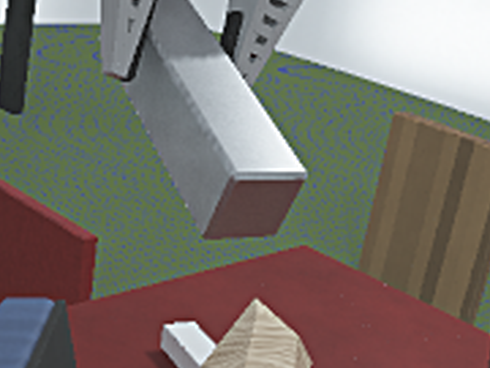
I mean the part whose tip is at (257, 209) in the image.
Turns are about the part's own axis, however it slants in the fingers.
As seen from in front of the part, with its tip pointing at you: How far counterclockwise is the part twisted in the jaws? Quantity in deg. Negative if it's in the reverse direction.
+18
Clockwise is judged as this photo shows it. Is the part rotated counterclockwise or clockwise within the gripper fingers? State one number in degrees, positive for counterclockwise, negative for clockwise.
+18
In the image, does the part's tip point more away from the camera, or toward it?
toward
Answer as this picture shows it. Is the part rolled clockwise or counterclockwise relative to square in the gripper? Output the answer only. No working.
counterclockwise
